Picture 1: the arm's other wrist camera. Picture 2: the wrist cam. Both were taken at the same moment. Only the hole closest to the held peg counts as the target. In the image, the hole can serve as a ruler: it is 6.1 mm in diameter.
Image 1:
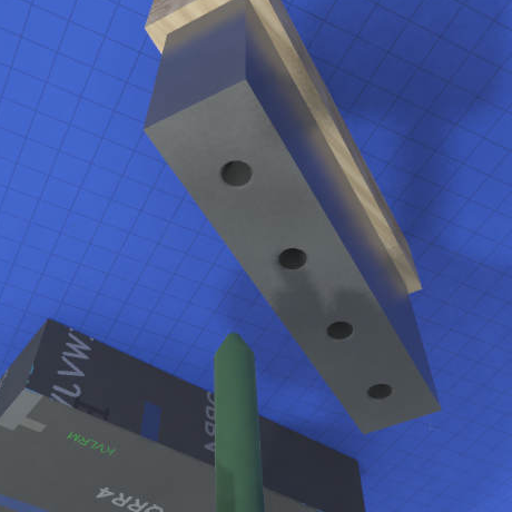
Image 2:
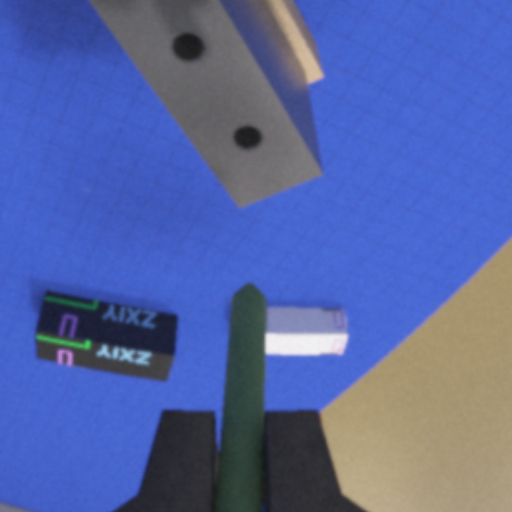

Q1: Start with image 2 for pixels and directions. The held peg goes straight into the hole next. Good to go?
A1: Not yet. Tilt the held peg's tail end 2 deg to the right and 8 deg further from the camera, pivoting on its tip. Then push it straight in.

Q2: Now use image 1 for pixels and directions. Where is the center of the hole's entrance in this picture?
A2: (236, 175)

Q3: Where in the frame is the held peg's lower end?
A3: (233, 336)

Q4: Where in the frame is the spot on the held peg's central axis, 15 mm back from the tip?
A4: (237, 435)

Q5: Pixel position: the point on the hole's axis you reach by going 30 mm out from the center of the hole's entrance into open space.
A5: (234, 280)

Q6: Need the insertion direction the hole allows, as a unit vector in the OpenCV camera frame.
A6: [0.00, -0.56, 0.83]

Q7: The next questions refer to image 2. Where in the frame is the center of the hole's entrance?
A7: (247, 138)

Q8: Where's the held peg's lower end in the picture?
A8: (249, 286)

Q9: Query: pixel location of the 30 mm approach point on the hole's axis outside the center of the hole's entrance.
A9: (249, 237)

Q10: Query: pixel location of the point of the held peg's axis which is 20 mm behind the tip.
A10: (245, 379)

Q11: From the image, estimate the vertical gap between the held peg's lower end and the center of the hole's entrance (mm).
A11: 42

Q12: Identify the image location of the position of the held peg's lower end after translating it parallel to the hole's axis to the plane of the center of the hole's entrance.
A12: (247, 138)

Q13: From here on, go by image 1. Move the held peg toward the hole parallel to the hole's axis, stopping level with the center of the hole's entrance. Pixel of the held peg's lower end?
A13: (236, 175)

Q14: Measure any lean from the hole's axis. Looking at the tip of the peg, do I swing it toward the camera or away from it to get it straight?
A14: Away

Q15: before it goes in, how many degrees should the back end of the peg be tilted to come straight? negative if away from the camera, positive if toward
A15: +8°

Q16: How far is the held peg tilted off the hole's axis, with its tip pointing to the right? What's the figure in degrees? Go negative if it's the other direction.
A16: -3

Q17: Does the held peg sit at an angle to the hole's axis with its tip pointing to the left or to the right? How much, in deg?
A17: 3 deg left
